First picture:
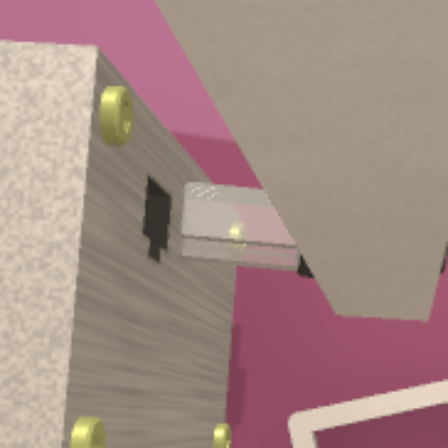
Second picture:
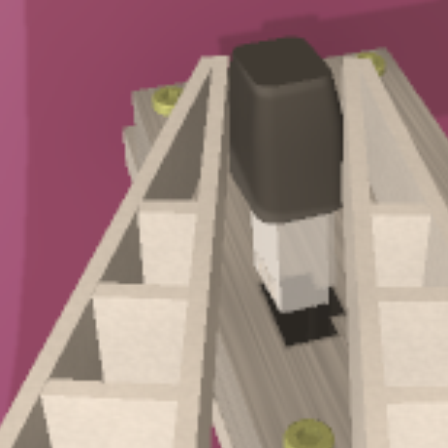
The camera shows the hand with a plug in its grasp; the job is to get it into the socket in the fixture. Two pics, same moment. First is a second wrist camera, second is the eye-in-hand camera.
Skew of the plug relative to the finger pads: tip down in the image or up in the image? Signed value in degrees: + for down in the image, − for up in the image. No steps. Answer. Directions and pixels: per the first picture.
3
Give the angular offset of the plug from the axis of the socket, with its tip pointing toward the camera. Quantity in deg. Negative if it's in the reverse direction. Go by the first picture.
10
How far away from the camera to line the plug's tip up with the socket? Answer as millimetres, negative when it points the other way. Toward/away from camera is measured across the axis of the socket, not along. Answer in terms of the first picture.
-2
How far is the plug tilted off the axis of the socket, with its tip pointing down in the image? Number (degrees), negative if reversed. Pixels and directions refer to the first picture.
-2
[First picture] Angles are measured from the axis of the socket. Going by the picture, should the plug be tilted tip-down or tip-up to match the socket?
tip-down
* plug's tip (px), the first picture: (184, 215)
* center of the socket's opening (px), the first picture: (157, 214)
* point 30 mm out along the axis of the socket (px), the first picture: (394, 229)
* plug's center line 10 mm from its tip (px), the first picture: (263, 223)
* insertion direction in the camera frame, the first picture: [-1.00, -0.06, 0.01]
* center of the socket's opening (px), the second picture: (298, 309)
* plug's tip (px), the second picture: (291, 285)
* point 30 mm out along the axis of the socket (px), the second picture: (301, 135)
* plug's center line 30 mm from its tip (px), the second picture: (281, 85)
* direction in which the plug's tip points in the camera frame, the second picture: [0.04, 0.95, 0.32]
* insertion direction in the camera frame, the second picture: [-0.01, 0.88, 0.48]
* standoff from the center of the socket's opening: 3 mm
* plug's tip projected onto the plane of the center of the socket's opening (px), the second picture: (290, 300)
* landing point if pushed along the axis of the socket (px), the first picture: (161, 214)
